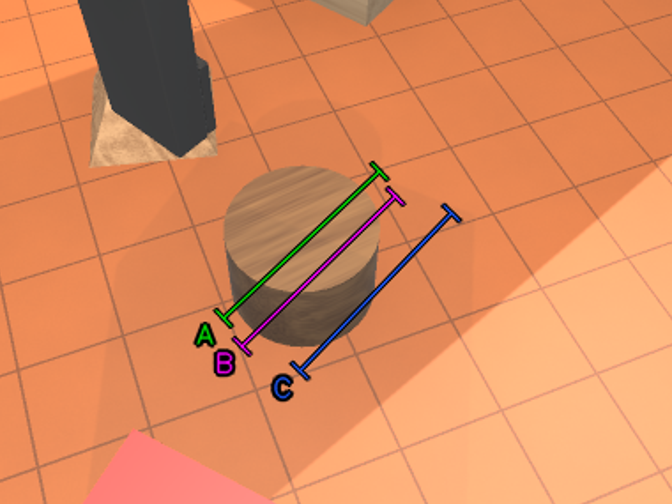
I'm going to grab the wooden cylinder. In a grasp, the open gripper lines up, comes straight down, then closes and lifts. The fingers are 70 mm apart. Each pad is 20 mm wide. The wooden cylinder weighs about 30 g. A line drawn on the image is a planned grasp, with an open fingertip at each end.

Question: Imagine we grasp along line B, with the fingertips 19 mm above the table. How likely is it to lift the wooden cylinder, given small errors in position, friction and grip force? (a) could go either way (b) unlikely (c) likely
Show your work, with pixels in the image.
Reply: Open fingertips: [241, 346] and [395, 196]
Way in: clear.
The fingers overlap it by 12 mm from their tips.
Width at the pads: 44 mm
Once gripped, the pads press on it head-on.
Weight: about 30 g
Center of mass: [302, 255], 9 mm horizontally from the middle of where it's gripped
The pads can hold that.
Answer: c
